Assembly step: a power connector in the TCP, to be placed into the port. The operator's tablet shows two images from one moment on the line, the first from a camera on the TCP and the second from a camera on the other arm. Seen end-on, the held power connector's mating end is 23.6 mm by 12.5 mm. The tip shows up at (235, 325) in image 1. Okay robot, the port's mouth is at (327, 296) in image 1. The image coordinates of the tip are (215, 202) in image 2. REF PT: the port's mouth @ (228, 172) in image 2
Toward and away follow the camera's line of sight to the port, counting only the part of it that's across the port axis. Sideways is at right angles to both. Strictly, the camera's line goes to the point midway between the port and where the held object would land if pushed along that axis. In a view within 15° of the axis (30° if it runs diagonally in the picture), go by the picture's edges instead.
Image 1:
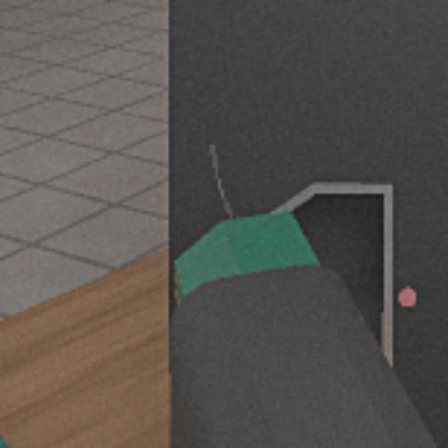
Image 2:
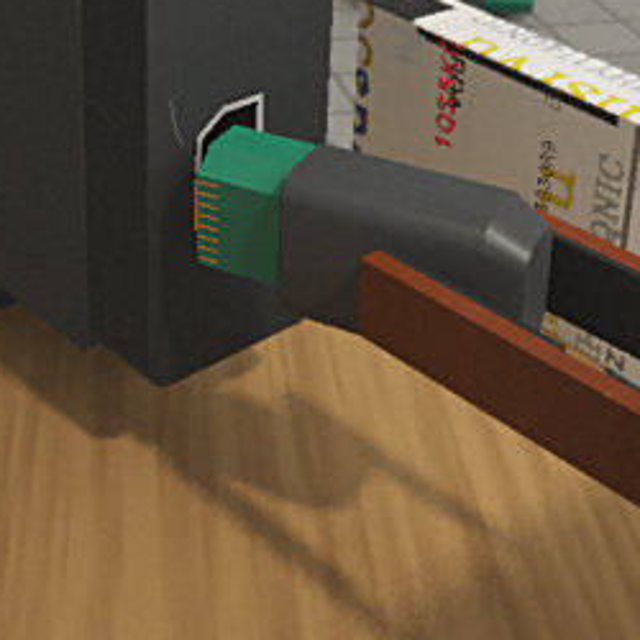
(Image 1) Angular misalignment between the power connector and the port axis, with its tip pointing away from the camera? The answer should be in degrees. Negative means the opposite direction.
6
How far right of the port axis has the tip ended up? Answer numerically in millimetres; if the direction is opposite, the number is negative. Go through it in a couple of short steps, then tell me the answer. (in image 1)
Tip at (235, 325), port at (327, 296)
Gap along the axis ≈ 7.0 mm
Pushed straight in, it lands at (246, 294)
Its miss has a component of 77.4 px left
Scale that way ≈ 8.77 px/mm
Offset = 77.4 / 8.77 = 8.8 mm
Answer: -8.8
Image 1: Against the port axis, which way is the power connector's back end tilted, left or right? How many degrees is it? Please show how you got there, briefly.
Tip at (235, 325)
20 mm back along its center line: (270, 424)
If it were straight, that would be at (195, 434)
The difference has a component of 68.7 px right
At about 10.83 px/mm, that's 68.7 / 10.83 = 6.3 mm
Its back end leans asin(6.3 / 20) = 18° that way, so its tip points left
Answer: 18 degrees right
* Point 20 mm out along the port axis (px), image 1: (304, 393)
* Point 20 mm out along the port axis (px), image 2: (308, 216)
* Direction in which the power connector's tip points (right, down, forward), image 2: [-0.86, -0.18, 0.48]
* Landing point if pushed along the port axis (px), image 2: (188, 186)
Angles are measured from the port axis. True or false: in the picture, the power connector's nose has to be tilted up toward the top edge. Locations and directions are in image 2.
True
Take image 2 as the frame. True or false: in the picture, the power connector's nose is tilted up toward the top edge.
False
